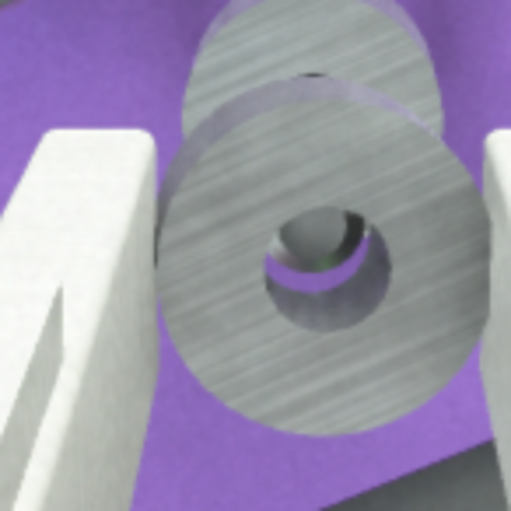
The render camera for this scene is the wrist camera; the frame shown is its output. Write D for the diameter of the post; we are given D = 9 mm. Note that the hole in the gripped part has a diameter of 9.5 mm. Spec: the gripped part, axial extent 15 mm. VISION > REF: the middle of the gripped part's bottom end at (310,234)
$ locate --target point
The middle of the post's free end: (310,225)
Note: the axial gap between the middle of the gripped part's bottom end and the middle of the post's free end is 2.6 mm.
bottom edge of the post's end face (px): (311,259)
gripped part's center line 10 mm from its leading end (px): (321,257)
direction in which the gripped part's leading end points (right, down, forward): [-0.09, -0.19, 0.98]
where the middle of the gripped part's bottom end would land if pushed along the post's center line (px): (311,226)

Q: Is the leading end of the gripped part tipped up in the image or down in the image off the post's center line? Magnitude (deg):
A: 4 degrees down

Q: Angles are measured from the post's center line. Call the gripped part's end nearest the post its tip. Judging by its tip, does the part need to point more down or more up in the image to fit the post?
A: up

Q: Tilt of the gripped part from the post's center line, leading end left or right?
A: left

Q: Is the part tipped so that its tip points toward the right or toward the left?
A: Its tip points toward the left.
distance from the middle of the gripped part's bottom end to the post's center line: 0.1 mm
